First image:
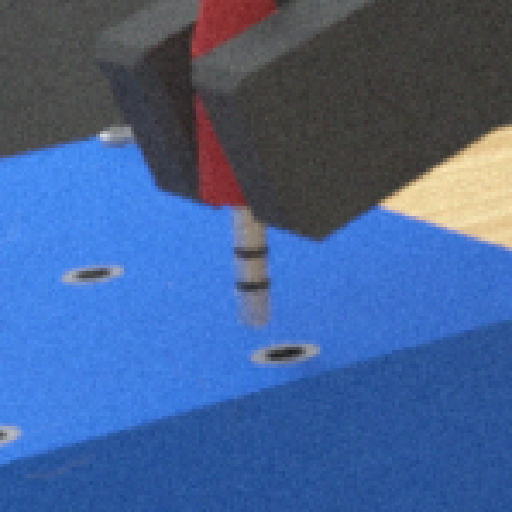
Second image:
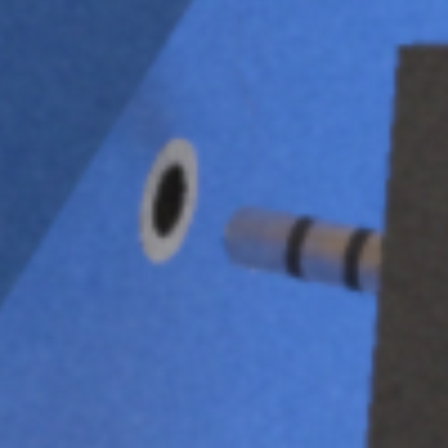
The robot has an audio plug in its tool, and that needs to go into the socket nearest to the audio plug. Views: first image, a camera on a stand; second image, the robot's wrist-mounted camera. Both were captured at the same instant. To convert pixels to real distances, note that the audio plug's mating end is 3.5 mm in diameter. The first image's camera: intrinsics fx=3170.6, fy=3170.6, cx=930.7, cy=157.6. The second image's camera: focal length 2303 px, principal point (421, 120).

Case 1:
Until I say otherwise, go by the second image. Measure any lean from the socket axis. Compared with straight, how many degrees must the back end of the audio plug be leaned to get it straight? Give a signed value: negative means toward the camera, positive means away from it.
+4°

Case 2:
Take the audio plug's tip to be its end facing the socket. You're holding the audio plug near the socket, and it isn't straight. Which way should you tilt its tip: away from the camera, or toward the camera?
toward

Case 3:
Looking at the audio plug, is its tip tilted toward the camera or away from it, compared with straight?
away

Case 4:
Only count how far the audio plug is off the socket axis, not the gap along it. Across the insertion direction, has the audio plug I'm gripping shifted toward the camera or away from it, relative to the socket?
It has shifted away from the camera.

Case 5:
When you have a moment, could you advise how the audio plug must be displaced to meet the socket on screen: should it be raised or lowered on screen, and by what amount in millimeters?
Raised, 1.1 mm
